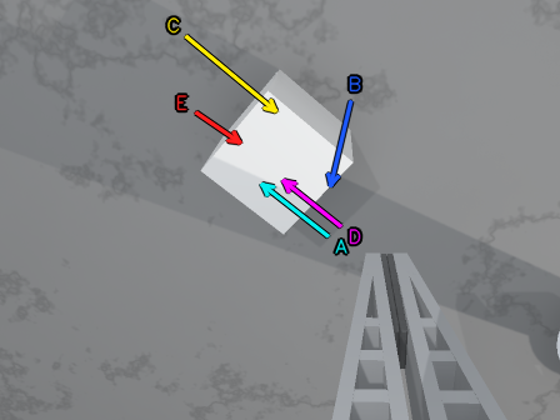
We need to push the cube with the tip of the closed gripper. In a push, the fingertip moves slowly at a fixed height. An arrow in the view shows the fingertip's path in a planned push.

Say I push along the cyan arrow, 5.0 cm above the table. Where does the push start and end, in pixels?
From (327, 235) to (262, 184)

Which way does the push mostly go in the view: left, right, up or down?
left

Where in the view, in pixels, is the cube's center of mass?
(281, 148)

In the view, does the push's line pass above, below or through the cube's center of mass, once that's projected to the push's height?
Below it

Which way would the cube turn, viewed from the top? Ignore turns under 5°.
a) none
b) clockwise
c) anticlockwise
b
